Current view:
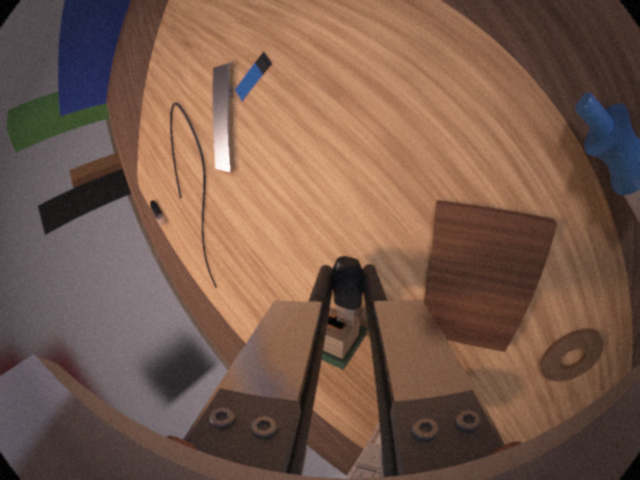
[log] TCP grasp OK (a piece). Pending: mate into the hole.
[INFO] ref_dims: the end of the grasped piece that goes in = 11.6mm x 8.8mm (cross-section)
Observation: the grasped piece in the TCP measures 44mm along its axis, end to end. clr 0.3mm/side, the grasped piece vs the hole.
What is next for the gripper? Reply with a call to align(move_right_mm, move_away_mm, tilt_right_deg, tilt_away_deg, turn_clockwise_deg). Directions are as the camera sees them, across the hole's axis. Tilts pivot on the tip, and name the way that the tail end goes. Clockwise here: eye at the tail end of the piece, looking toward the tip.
align(-7.8, 0.4, 2, -1, 1)
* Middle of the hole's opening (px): (335, 322)
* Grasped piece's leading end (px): (347, 320)
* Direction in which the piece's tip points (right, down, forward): [0.07, 0.89, 0.45]
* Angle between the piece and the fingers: 74.2 degrees
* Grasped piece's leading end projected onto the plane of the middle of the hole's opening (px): (347, 323)
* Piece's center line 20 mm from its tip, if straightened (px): (348, 296)
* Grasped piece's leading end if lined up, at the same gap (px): (335, 319)
